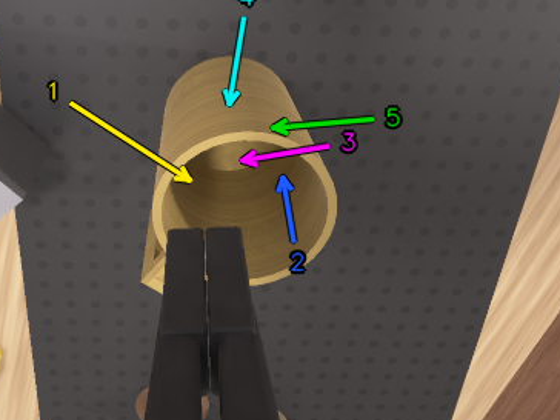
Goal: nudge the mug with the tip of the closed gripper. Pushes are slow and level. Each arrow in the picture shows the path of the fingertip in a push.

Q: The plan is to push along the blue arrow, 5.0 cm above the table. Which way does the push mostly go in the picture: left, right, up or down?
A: up

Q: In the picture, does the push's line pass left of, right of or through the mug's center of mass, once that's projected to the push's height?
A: Right of it

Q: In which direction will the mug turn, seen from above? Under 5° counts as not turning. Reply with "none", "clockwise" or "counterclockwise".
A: counterclockwise
